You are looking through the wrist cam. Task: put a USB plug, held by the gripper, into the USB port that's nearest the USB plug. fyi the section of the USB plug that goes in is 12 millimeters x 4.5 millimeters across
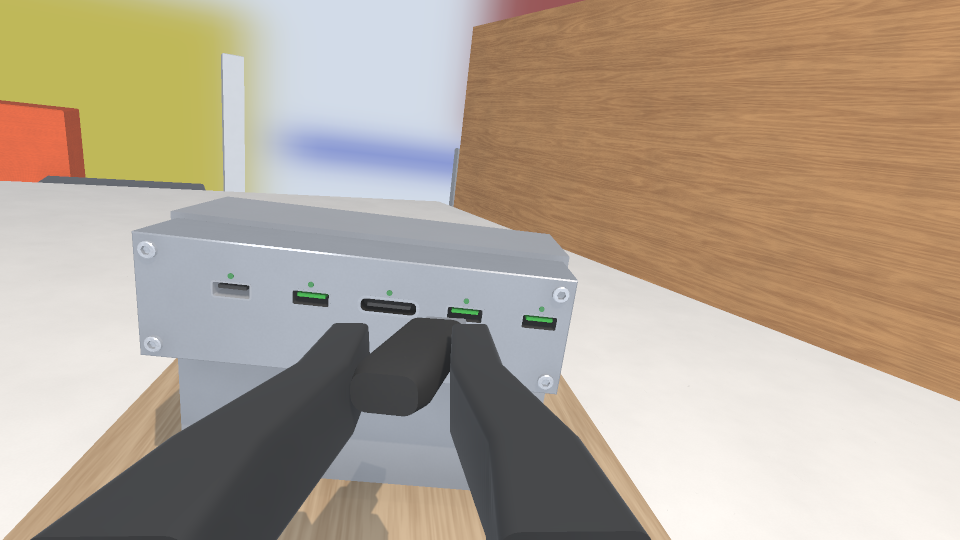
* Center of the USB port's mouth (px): (464, 314)
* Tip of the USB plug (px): (446, 324)
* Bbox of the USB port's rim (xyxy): [446, 306, 482, 323]
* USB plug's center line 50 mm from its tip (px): (387, 390)
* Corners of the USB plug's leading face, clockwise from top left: (426, 315), (466, 318), (465, 333), (426, 330)
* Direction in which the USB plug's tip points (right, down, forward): [0.17, -0.17, 0.97]
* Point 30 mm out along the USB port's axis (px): (465, 350)
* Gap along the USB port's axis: 29 mm
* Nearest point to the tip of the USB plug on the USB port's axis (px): (465, 348)
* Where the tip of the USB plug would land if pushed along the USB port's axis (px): (448, 294)
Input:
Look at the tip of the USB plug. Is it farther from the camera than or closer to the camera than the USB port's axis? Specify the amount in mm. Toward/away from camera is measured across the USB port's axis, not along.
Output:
Closer, 7 mm
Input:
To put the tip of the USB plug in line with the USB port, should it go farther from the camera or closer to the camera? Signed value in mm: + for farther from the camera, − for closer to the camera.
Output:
7
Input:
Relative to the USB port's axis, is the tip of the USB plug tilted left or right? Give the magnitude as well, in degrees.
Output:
Right, 12°
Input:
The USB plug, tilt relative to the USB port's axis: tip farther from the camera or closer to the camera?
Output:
Farther
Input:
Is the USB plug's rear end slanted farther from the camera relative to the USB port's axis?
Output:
No
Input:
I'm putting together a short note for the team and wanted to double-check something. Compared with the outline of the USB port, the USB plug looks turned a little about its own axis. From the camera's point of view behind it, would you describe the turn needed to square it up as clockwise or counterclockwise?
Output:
Clockwise
